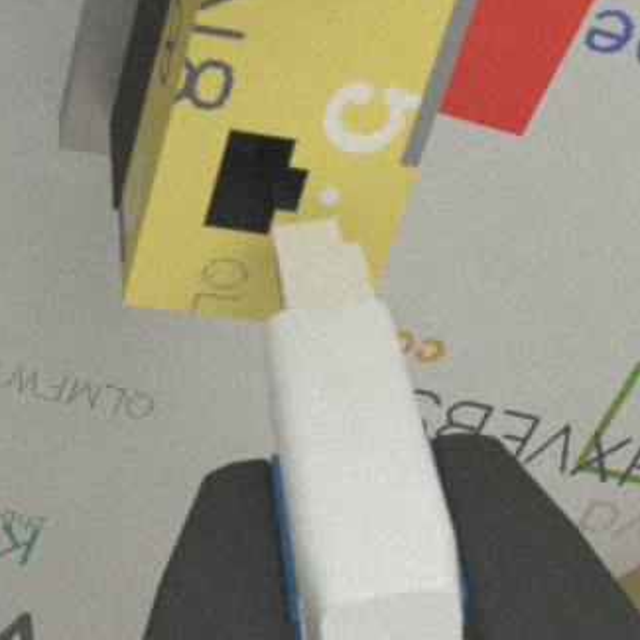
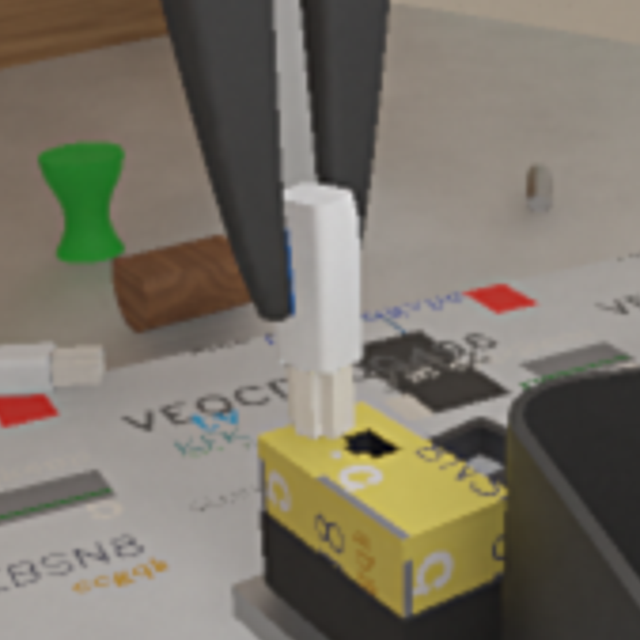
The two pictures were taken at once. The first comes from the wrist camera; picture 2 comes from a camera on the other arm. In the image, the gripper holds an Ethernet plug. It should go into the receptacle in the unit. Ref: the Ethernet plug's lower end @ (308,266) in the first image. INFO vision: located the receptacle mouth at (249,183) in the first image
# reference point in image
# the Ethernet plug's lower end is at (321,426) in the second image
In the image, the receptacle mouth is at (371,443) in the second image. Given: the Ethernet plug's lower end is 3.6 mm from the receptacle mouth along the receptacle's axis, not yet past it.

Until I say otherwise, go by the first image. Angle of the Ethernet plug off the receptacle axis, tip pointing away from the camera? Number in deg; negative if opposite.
0
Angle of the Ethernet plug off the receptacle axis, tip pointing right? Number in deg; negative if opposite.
0
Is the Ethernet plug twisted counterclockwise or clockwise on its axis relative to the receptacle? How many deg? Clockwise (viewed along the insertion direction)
Counterclockwise, 19 deg
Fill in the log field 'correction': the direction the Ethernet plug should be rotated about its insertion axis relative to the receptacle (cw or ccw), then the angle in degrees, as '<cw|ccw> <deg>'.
cw 19
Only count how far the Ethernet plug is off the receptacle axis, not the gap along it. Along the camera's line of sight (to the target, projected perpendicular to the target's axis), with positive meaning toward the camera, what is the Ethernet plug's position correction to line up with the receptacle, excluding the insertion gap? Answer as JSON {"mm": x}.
{"mm": 9.2}
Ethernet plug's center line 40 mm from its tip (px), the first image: (373,560)
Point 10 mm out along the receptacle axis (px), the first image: (259,240)
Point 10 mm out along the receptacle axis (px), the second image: (370,399)
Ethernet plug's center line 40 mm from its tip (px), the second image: (314,239)
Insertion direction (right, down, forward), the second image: [0.02, 0.92, 0.39]
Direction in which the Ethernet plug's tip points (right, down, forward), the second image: [0.01, 0.92, 0.40]
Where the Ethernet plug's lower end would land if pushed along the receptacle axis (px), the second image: (322,442)
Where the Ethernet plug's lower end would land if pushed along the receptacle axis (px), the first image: (303,245)
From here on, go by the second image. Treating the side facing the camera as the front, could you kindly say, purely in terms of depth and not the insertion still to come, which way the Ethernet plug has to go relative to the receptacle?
Toward the front
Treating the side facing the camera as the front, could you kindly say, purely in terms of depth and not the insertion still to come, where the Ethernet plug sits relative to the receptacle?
Behind it
